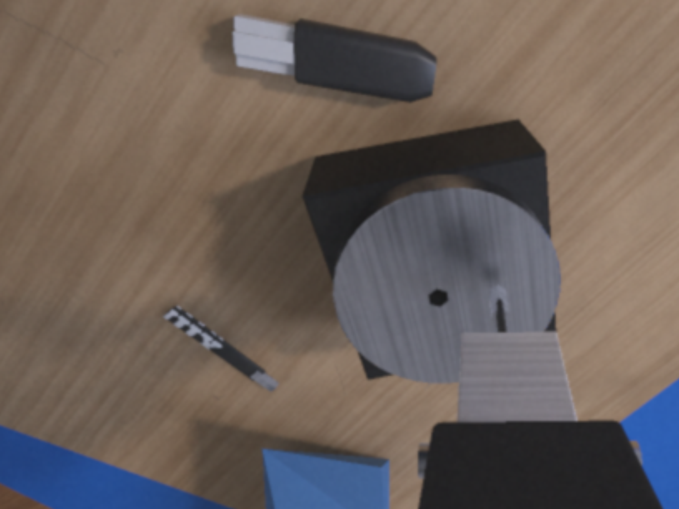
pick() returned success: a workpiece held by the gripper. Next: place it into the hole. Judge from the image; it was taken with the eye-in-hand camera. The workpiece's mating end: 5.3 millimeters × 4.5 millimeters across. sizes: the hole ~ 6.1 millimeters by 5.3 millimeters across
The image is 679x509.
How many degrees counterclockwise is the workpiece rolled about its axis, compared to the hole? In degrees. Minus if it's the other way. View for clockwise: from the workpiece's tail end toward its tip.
-6
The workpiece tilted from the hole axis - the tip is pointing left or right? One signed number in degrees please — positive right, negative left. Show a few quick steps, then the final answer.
Tip at (497, 292)
10 mm back along its center line: (500, 315)
If it were straight, that would be at (504, 312)
The difference has a component of 4.8 px left
At about 3.83 px/mm, that's 4.8 / 3.83 = 1.3 mm
Its tail end leans asin(1.3 / 10) = 7° that way, so its tip points right
So: 7
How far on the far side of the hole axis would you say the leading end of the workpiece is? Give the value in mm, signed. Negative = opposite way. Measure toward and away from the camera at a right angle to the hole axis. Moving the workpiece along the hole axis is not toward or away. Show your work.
Tip at (497, 292), hole at (438, 298)
Gap along the axis ≈ 4.9 mm
Pushed straight in, it lands at (494, 283)
Its miss has a component of 0.0 px closer to the camera
Scale that way ≈ 2.99 px/mm
Offset = 0.0 / 2.99 = 0.0 mm
So: 0.0
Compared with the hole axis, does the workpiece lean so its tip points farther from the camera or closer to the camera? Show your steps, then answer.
If it were straight, the workpiece would be seen about 33° from end-on
It's seen about 37° from end-on
Its tail end leans 37 - 33 = 4° farther from the camera, so its tip points closer to the camera
So: Closer
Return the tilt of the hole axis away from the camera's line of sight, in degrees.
32°
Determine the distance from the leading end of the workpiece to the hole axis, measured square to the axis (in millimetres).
16.4 mm
